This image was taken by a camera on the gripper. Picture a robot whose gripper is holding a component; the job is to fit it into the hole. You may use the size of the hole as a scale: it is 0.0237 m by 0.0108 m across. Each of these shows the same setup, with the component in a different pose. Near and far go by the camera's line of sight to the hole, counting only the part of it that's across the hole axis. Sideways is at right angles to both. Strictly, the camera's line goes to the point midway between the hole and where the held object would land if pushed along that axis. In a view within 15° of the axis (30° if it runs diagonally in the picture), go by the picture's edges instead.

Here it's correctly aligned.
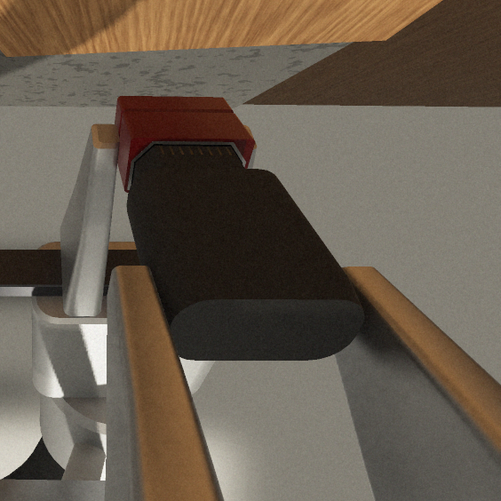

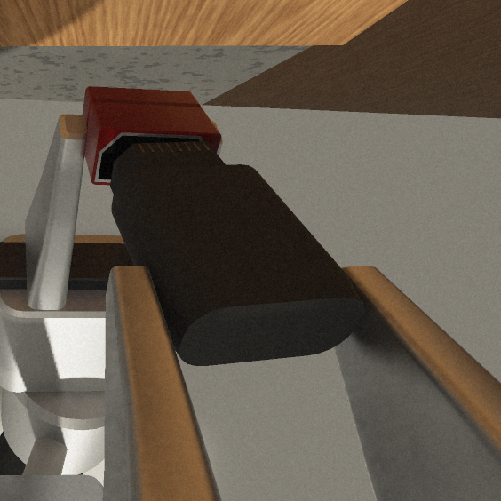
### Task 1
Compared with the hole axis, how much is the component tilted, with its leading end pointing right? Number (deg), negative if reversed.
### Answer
-4
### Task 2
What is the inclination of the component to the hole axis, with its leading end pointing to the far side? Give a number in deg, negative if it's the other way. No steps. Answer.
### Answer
-4
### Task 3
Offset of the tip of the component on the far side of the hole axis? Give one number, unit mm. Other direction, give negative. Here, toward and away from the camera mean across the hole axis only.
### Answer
1.1
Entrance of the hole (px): (155, 159)

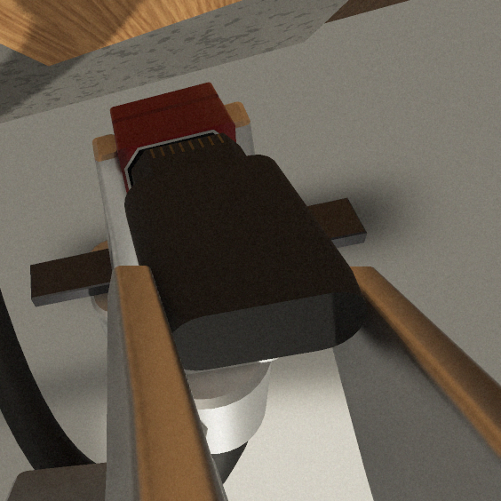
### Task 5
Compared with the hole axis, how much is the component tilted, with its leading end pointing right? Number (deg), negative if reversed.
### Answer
-2
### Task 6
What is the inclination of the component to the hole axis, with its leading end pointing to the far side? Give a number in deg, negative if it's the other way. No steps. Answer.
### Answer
-2
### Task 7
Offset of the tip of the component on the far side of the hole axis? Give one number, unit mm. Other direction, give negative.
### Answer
-4.6
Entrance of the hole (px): (178, 161)

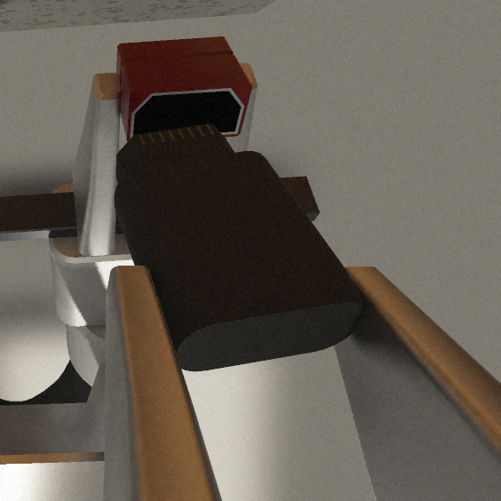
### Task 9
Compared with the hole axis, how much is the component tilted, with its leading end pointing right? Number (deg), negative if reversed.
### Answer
-6
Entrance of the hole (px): (187, 114)

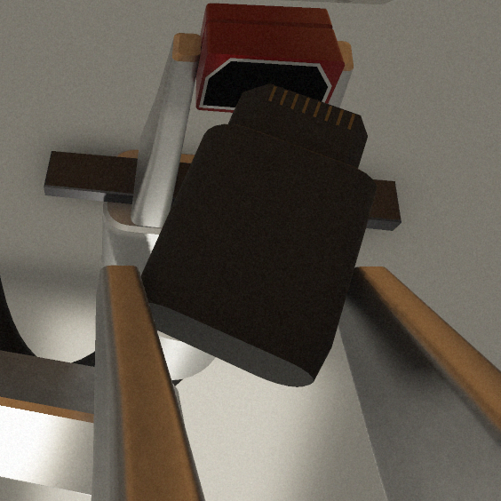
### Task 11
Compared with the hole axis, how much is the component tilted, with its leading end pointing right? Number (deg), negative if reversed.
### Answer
22
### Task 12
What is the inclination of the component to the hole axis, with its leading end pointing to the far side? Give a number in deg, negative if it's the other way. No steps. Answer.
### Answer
-8
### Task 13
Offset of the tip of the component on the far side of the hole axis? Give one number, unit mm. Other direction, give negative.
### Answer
-1.0
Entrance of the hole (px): (265, 87)

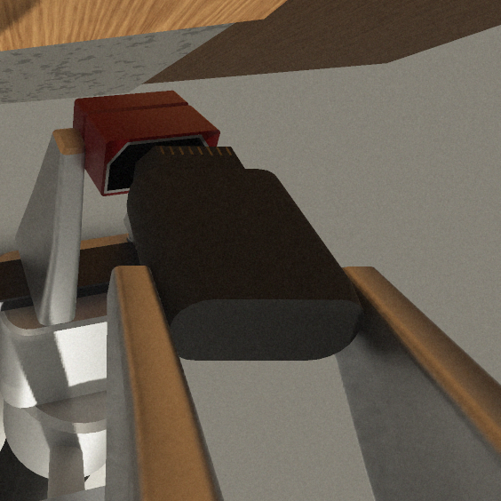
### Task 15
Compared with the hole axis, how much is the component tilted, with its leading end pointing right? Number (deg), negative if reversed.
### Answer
10
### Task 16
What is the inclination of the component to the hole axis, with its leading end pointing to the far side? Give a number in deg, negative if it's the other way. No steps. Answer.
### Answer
10
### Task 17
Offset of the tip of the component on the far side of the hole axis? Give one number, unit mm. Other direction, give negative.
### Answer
3.6
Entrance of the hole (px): (160, 163)

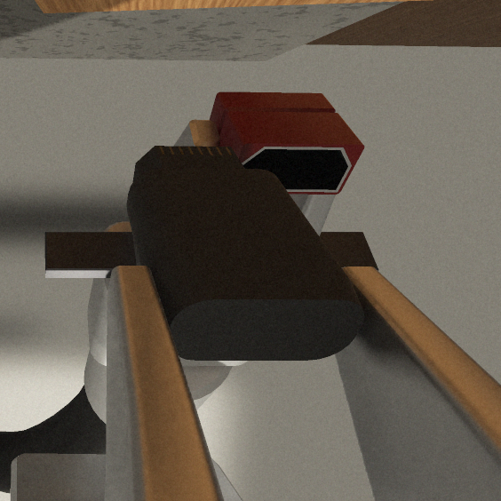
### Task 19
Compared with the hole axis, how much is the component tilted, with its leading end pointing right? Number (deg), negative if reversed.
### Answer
-3
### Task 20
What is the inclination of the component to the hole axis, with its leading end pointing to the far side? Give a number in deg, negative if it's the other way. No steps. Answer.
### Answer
5
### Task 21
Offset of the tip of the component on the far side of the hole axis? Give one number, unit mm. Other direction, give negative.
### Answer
-14.5
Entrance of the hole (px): (293, 170)

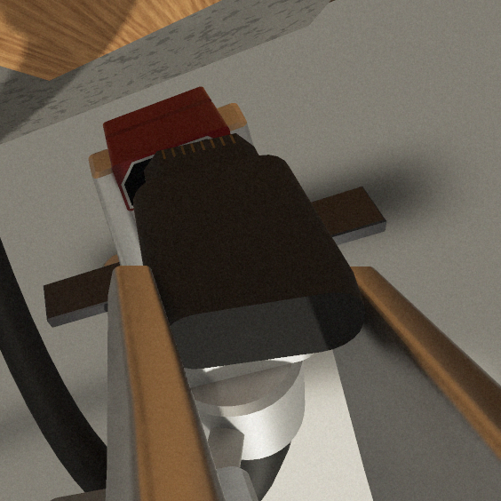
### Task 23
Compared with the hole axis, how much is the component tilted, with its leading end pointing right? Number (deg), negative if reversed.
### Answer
3
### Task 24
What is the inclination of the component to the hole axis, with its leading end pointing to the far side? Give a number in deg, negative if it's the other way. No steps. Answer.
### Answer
0
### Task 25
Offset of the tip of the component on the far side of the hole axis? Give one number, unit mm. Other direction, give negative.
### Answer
-2.5
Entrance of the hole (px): (175, 171)
